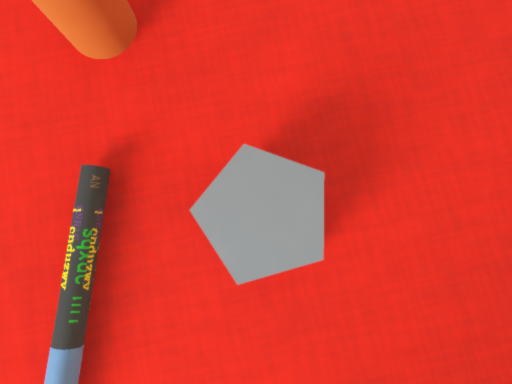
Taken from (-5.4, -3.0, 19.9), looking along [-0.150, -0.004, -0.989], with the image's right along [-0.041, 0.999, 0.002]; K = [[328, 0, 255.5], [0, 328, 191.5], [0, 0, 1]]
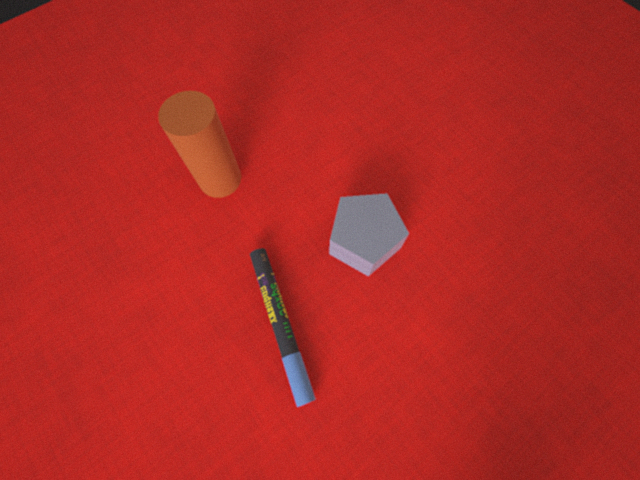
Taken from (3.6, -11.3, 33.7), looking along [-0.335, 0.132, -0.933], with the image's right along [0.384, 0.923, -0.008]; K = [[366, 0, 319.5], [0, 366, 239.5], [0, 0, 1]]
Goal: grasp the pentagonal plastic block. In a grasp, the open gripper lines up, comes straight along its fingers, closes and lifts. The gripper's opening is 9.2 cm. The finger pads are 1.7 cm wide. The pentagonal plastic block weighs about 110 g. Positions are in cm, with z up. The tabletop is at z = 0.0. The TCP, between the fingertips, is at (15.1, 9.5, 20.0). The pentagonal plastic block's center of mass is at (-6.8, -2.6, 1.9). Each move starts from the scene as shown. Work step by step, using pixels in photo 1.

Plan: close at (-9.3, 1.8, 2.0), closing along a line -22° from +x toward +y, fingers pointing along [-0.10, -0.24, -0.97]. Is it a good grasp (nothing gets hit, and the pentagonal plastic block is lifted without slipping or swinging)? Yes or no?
Open fingertips: (312, 250) and (375, 103)
Their height above the table: 2.0 cm
Way in: a finger hits the pentagonal plastic block at (323, 259).
Answer: No

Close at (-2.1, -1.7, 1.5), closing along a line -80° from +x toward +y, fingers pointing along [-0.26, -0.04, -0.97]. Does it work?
Open fingertips: (191, 315) and (359, 293)
Their height above the table: 1.5 cm
Way in: clear.
Between the pads: nothing. They close 0.8 cm to the side of it.
Answer: No
